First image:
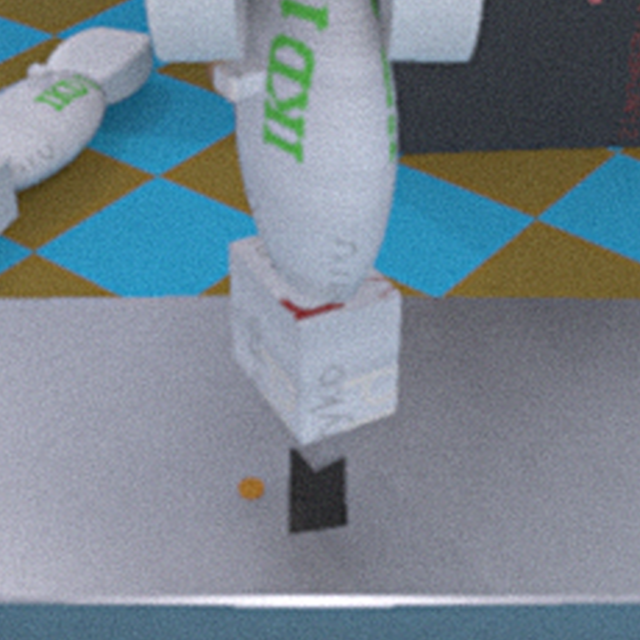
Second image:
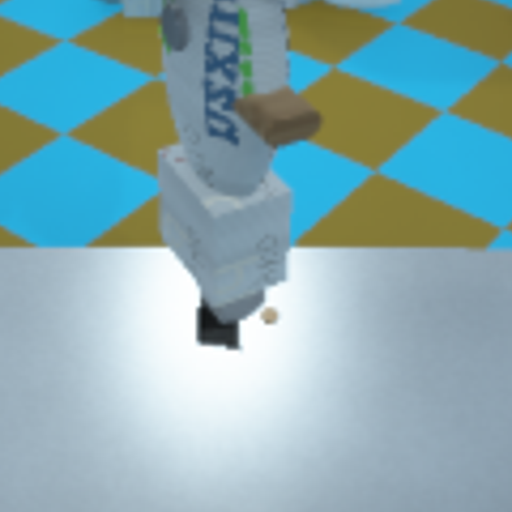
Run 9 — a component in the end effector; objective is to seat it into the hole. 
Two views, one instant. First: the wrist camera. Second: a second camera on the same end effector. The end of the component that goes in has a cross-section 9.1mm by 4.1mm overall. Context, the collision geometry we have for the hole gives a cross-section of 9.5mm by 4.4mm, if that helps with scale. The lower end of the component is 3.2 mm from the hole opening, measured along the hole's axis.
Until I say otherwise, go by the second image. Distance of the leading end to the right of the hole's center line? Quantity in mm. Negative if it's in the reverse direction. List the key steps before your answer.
Leading end at [222, 305], hole at [219, 317]
Gap along the axis ≈ 3.2 mm
Pushed straight in, it lands at [222, 329]
Its miss has a component of 3.5 px to the right
Scale that way ≈ 10.16 px/mm
Offset = 3.5 / 10.16 = 0.3 mm
So: 0.3
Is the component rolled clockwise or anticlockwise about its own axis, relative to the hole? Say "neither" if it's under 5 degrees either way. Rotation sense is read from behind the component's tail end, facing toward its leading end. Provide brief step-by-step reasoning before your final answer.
Across its leading end, its midline runs from [211, 309] to [234, 301]
Matched to the hole, that would run from [209, 305] to [235, 305]
So it's rolled about 28° anticlockwise
So: anticlockwise
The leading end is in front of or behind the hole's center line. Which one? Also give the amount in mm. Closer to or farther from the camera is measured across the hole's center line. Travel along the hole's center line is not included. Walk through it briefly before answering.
The second image: leading end at [222, 305], hole at [219, 317]
The first image: leading end at [312, 443], hole at [317, 490]
Let g be the gap along the axis, d the offset away from the second image's camera, and s the offset to the right in the second image
s ≈ 0.3 mm
In the second image it looks 1.1 mm out along the axis: 0.72 g + 0.69 d = 1.1
In the first image it looks 3.5 mm out along the axis: 0.72 g - 0.7 d = 3.5
Solving: g = 3.2 mm, d = -1.7 mm
So: 1.7 mm in front
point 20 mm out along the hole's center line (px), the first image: [318, 272]
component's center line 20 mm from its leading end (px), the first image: [312, 218]
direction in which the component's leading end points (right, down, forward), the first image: [0.00, 0.73, 0.68]
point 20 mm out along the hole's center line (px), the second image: [218, 150]
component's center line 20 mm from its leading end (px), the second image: [222, 130]
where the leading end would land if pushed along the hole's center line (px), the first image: [312, 474]
